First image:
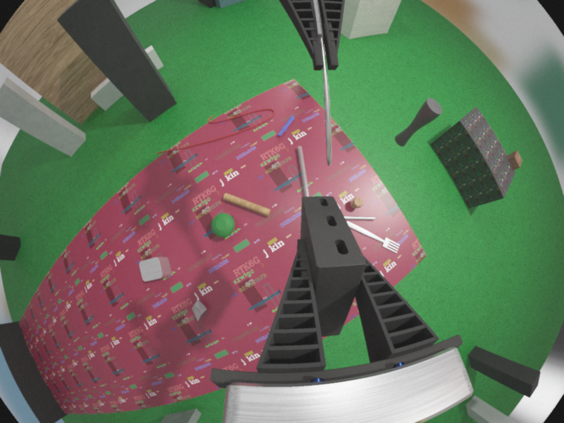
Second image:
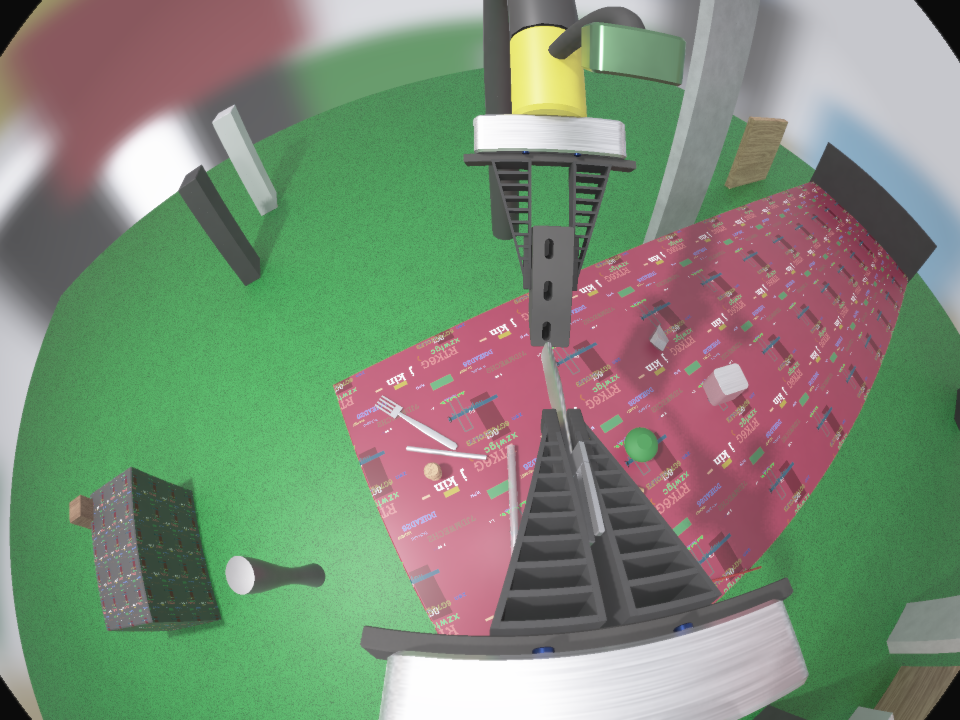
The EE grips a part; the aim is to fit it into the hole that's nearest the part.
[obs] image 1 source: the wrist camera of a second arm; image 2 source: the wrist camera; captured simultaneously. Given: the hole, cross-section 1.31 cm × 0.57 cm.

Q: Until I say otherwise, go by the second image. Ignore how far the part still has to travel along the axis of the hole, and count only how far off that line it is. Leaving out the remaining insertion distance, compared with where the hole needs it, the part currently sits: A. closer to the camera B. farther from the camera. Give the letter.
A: B
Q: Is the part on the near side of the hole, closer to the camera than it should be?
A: No
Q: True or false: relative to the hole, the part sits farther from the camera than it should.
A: True
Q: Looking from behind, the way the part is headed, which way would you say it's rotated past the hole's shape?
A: Clockwise.
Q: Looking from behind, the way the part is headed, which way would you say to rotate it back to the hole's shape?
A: Counterclockwise.
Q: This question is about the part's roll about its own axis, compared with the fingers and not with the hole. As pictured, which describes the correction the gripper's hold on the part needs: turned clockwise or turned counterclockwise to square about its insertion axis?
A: It needs to be turned counterclockwise.
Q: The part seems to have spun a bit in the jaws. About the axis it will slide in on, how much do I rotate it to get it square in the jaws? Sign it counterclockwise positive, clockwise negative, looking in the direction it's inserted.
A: 18°
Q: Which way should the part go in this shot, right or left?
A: It should go right.
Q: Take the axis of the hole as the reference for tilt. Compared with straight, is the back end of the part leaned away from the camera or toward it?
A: Away from the camera
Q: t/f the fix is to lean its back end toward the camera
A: true
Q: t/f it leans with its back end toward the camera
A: false
